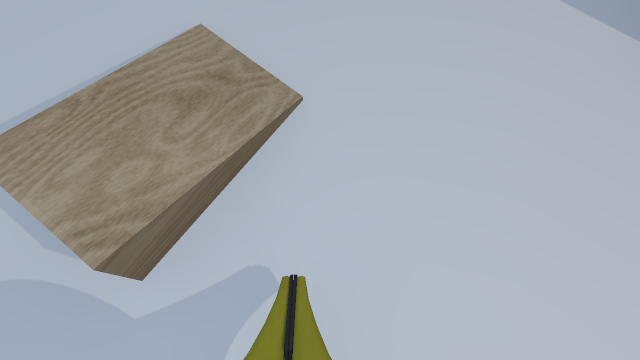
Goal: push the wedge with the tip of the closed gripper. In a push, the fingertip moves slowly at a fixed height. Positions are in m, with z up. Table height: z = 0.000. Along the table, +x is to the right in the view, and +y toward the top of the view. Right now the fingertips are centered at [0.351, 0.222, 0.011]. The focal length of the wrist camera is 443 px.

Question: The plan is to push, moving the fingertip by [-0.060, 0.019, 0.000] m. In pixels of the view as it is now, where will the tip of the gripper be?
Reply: [103, 221]

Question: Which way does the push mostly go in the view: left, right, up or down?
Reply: left

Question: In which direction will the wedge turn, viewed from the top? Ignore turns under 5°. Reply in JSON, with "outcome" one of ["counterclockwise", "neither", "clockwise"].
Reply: {"outcome": "clockwise"}

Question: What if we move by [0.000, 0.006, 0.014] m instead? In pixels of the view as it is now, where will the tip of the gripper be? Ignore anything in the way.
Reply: [291, 257]

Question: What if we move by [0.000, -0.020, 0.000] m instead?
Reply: [292, 356]
